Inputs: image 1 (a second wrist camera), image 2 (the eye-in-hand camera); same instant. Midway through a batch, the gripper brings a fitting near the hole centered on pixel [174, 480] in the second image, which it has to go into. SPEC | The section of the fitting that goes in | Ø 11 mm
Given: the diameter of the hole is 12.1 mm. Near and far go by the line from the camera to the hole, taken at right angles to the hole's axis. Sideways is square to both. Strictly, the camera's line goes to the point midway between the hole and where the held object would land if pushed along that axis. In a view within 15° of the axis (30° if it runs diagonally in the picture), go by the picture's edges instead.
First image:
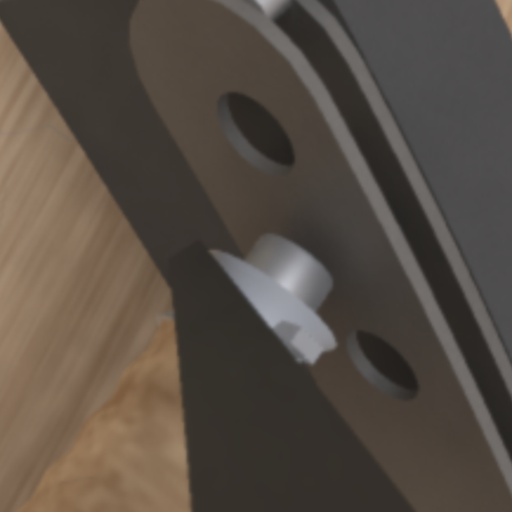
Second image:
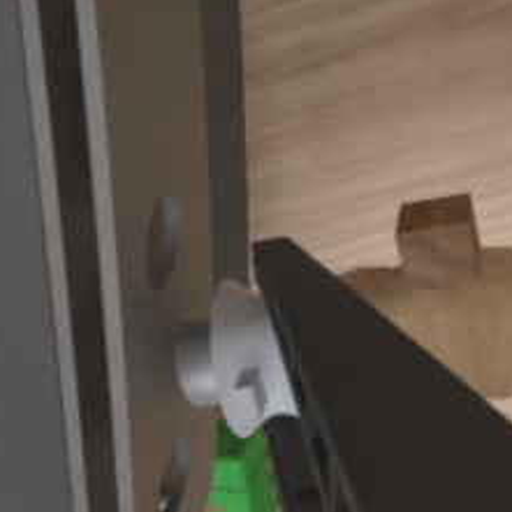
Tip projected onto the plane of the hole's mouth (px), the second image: (177, 361)
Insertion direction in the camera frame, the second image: [-0.87, -0.09, 0.48]
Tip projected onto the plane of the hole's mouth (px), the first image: (307, 250)
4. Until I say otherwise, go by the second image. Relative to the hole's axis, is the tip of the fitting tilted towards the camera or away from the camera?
Away
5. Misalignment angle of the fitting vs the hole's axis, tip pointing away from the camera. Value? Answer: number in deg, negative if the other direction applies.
5
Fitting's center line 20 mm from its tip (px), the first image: (203, 390)
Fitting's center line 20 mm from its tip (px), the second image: (342, 344)
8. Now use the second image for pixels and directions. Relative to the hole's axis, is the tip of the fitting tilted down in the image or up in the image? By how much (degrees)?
14° down
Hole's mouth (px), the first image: (255, 134)
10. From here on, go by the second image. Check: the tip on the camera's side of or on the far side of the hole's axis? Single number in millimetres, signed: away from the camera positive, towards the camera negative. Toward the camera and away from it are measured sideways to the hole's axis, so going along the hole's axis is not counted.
-9
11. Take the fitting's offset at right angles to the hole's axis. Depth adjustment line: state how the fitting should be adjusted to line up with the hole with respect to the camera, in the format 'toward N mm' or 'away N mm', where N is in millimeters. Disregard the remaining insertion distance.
away 9 mm
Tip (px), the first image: (298, 259)
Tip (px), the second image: (190, 363)
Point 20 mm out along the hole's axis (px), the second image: (318, 506)
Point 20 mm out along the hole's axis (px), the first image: (138, 239)
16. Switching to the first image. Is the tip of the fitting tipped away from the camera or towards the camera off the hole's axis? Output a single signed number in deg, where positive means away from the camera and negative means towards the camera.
-11
